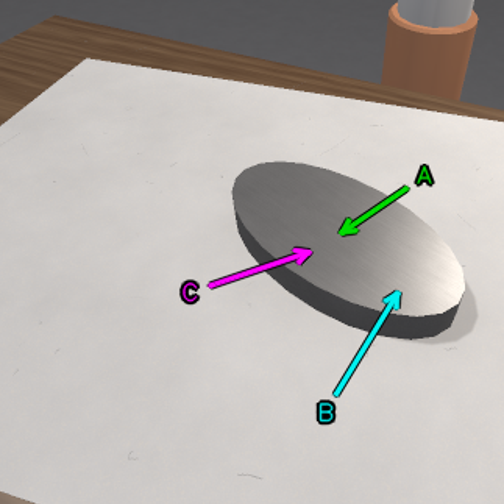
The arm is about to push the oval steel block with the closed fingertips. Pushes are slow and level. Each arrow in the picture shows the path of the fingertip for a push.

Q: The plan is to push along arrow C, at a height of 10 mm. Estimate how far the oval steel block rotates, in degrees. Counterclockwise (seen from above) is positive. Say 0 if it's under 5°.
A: 0
